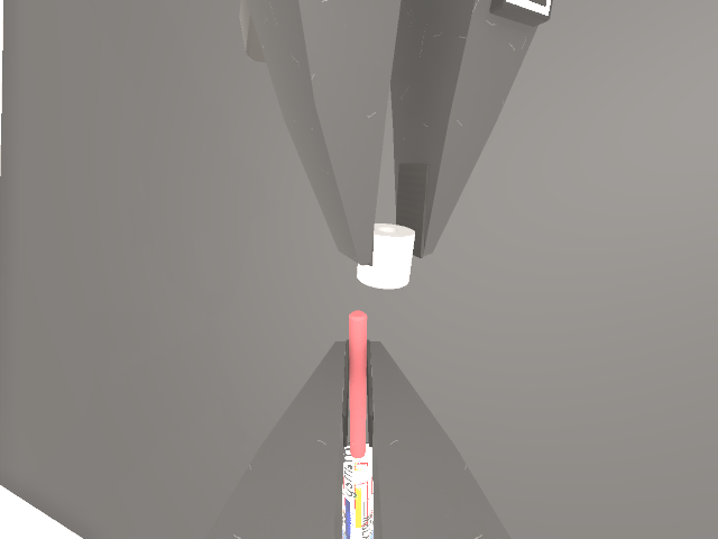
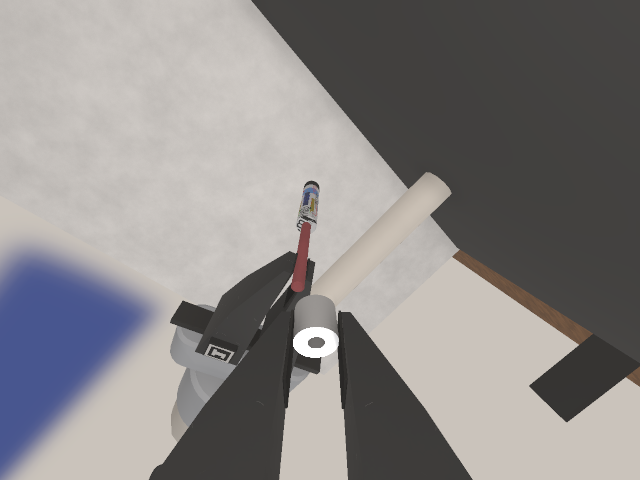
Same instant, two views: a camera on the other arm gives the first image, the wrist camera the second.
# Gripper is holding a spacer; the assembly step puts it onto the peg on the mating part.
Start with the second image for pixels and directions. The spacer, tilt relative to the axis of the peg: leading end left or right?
left

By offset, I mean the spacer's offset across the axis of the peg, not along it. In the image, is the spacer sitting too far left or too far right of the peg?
Right

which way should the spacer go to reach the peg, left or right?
left

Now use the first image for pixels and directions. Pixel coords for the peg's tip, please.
(357, 313)

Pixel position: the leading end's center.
(382, 278)

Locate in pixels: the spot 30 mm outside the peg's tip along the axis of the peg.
(357, 228)

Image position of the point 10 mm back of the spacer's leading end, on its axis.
(385, 250)

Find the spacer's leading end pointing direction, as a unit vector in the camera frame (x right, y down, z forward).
[-0.07, 0.94, 0.33]

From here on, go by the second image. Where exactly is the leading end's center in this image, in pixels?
(315, 309)

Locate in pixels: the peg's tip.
(297, 288)

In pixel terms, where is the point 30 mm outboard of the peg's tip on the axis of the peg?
(290, 340)

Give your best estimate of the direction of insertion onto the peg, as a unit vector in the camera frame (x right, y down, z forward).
[0.02, -0.47, 0.88]

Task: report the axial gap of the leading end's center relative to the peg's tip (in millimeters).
12

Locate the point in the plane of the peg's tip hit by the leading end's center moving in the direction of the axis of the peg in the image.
(316, 291)

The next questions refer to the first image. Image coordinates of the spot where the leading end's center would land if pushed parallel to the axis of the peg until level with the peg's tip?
(381, 309)
